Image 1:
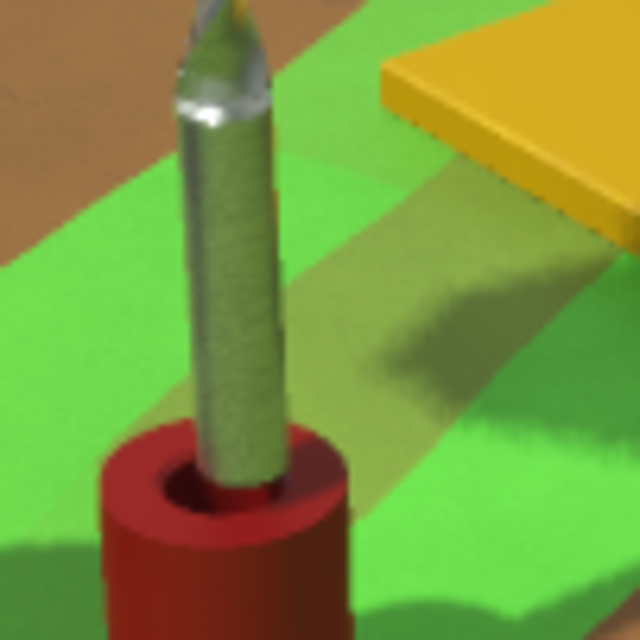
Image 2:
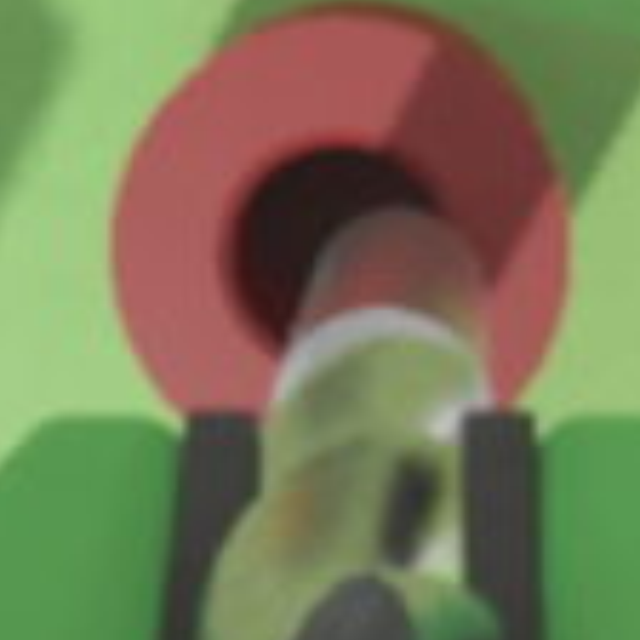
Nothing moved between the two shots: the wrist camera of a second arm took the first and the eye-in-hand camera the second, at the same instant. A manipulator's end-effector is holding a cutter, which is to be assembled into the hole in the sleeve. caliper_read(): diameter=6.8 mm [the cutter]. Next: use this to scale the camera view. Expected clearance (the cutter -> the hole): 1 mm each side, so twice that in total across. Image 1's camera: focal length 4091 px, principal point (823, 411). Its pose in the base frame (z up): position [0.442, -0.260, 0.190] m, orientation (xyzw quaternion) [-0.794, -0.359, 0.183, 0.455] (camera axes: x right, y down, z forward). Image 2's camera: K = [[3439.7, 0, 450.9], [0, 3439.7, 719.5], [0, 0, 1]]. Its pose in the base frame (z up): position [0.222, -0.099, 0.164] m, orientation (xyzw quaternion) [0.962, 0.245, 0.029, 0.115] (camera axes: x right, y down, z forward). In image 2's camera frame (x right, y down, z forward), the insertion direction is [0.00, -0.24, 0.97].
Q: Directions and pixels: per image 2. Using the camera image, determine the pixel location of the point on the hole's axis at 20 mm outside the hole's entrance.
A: (321, 315)
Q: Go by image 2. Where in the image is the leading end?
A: (399, 293)
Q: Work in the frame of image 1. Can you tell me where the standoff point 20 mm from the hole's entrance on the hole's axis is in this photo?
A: (212, 245)
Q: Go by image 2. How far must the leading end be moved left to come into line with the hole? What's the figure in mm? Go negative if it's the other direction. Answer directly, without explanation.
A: 2.4
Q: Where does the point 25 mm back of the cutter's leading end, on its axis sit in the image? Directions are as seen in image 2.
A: (385, 390)
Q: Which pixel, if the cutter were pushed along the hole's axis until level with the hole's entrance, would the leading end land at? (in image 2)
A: (399, 287)
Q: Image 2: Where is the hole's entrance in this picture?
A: (339, 255)
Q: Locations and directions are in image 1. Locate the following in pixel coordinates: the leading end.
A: (243, 468)
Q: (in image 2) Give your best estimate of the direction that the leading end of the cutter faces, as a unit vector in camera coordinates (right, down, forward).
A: [0.00, -0.25, 0.97]
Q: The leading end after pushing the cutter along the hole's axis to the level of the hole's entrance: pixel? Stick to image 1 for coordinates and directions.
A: (245, 494)
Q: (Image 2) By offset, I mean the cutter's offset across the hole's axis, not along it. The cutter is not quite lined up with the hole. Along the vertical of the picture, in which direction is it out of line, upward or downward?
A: Downward
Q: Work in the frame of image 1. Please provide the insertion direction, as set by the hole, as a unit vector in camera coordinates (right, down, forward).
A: [-0.03, 0.85, 0.52]
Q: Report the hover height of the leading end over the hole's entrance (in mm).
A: 2.3
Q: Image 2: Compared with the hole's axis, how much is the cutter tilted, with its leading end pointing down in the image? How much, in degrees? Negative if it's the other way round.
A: -0.6
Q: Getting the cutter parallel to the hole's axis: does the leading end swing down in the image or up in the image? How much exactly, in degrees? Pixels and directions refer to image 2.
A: 0.6° down
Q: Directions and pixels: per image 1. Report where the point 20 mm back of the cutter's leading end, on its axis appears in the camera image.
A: (231, 233)
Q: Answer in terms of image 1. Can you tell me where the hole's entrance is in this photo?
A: (223, 479)
